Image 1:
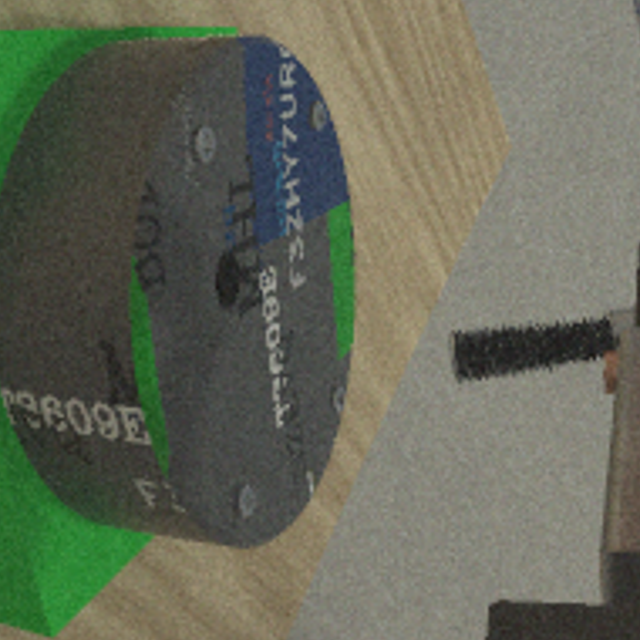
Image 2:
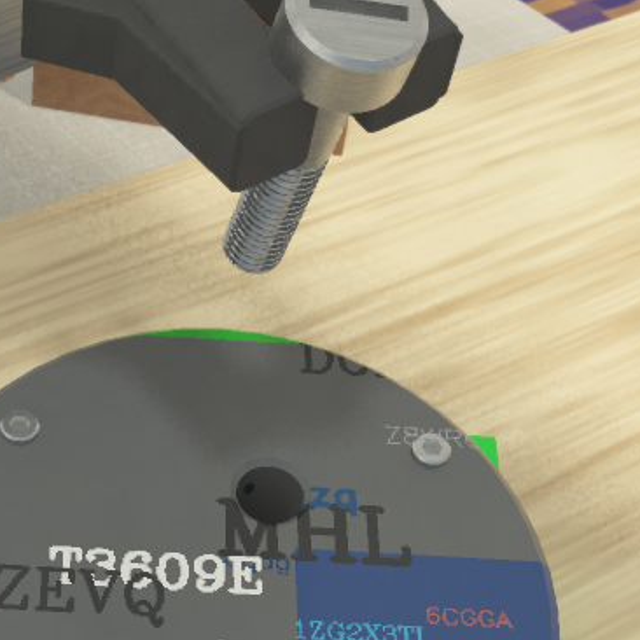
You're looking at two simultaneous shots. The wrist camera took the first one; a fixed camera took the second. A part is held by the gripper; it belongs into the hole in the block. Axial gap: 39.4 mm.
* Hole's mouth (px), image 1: (232, 280)
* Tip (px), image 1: (454, 357)
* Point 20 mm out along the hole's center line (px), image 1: (345, 285)
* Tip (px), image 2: (252, 248)
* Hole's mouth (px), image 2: (270, 491)
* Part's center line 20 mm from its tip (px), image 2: (293, 155)
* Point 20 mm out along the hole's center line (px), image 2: (291, 407)
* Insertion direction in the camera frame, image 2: [-0.05, 0.57, 0.82]
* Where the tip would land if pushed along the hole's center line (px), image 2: (217, 429)
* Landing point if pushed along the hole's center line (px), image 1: (209, 343)
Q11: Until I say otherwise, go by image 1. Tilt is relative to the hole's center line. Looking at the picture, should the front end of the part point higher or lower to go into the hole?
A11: higher
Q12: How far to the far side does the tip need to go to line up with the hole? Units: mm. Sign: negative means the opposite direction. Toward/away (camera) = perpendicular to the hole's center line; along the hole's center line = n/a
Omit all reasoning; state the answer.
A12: +7
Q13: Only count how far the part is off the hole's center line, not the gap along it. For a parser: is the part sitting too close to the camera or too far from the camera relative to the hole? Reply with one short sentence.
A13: It is too close to the camera.
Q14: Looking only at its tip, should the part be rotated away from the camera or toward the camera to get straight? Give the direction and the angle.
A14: Away from the camera, 5.8°
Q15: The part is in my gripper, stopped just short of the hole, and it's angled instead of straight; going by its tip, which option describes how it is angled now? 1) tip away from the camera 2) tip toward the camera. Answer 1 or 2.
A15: 2
